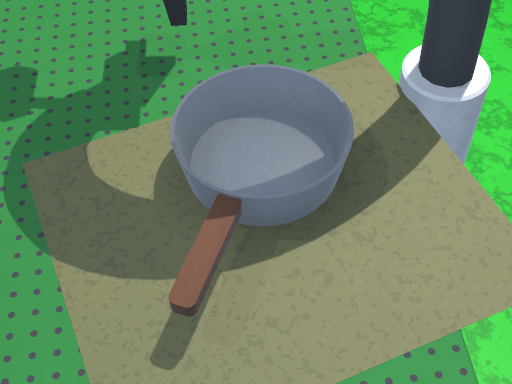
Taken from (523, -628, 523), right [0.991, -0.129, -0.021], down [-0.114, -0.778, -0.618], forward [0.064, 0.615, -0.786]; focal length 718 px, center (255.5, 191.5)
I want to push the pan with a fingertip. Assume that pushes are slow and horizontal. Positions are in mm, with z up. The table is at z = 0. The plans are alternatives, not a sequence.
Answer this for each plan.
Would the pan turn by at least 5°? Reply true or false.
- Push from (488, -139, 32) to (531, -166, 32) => false
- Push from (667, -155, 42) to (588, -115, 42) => true
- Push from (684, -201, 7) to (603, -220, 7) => true
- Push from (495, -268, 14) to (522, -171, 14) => true
